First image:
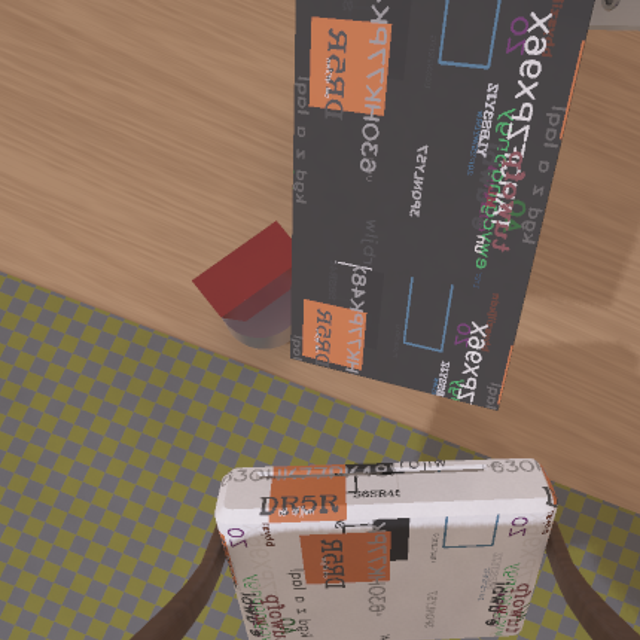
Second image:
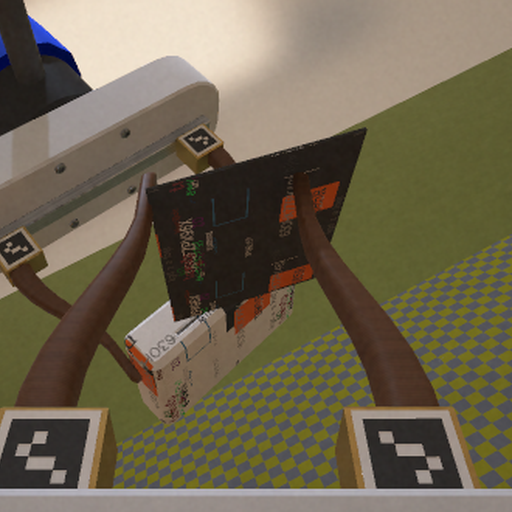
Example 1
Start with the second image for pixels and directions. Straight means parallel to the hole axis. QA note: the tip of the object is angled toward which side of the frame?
Left

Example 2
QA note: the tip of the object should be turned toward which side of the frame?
Right

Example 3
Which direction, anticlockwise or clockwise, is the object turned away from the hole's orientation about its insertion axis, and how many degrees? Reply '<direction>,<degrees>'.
clockwise,26

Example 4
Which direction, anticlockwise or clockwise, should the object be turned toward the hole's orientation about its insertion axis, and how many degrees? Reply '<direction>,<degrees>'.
anticlockwise,26

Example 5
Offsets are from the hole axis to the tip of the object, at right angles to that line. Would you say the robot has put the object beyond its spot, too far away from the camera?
No

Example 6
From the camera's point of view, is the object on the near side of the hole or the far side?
The near side.

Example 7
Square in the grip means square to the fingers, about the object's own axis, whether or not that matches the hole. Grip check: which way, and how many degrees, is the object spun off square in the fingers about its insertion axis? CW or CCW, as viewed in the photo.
CCW 18°

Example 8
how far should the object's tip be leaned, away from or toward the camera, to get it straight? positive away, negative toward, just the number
-11°

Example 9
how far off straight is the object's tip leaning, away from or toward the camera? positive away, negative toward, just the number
+11°

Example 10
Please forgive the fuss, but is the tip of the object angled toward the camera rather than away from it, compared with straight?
No

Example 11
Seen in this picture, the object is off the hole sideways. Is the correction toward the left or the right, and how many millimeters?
Toward the left, 6.7 mm

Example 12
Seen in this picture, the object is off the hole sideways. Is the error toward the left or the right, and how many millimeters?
Toward the right, 6.7 mm
